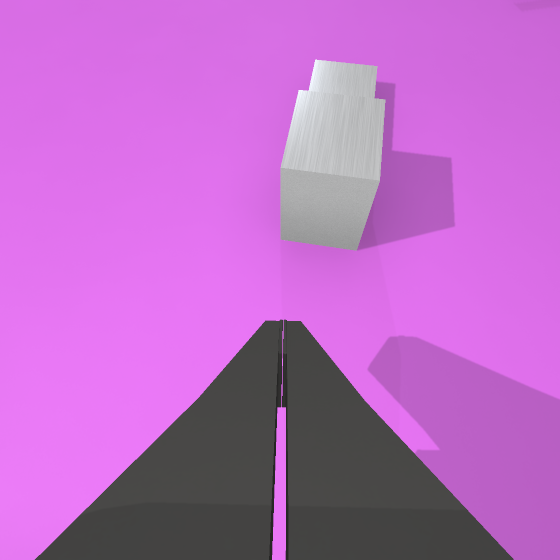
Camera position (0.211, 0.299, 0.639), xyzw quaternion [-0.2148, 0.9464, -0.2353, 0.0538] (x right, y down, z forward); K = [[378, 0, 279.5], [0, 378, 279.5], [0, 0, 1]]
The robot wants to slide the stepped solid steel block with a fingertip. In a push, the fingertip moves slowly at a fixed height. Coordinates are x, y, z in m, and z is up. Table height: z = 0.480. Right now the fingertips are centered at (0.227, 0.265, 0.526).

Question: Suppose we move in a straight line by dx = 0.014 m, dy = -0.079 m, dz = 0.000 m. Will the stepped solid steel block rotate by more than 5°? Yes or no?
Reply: No

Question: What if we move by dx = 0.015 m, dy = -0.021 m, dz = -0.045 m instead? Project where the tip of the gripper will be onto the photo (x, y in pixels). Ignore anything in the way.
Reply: (272, 320)

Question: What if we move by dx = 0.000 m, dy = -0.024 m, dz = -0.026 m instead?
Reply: (307, 313)

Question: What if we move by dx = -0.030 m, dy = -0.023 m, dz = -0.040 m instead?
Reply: (371, 355)

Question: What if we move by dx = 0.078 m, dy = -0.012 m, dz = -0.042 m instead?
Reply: (143, 279)
